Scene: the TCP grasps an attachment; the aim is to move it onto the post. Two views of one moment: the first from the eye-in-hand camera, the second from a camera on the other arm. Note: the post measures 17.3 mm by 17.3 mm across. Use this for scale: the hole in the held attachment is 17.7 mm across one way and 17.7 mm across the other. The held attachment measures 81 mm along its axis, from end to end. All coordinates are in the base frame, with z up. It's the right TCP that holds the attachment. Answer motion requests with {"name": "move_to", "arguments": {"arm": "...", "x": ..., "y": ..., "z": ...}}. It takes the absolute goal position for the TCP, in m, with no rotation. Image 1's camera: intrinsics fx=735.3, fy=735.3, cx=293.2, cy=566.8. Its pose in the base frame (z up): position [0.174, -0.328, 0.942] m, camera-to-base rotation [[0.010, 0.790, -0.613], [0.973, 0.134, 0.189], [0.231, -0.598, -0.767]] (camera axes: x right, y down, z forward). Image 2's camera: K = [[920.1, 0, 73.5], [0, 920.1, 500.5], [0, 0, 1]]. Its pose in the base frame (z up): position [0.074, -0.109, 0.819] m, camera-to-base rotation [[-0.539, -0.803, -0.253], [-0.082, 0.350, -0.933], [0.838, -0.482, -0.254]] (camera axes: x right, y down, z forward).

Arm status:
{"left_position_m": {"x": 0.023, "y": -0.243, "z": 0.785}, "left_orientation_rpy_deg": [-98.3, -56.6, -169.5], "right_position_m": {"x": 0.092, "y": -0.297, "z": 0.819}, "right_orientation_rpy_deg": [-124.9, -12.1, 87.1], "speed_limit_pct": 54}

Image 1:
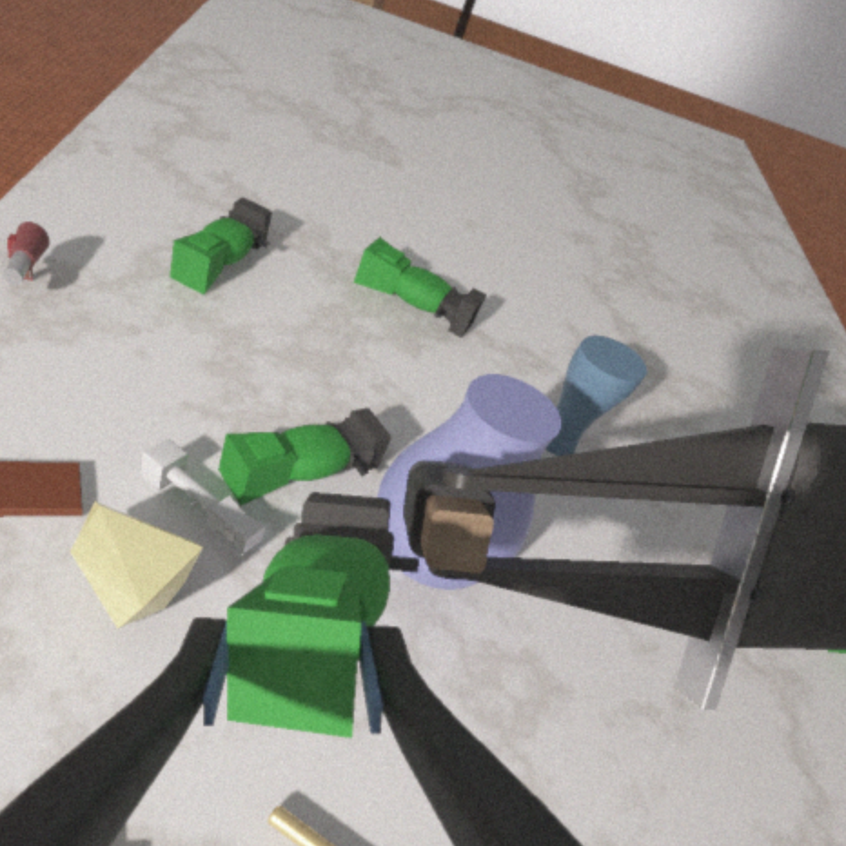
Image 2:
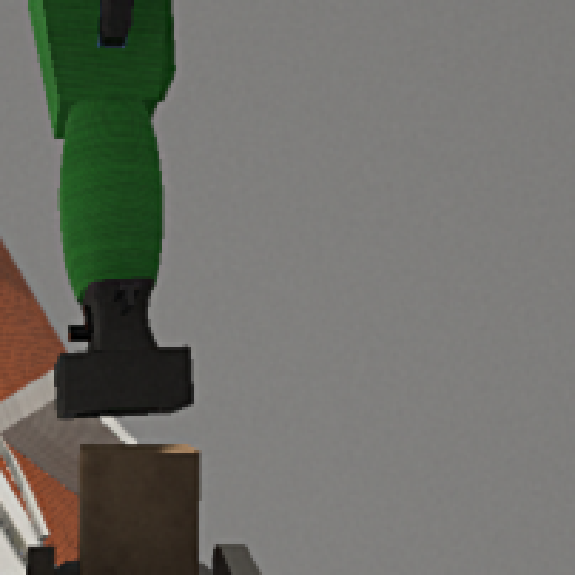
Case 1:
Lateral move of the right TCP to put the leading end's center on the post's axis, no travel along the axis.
{"name": "move_to", "arguments": {"arm": "right", "x": 0.096, "y": -0.266, "z": 0.826}}
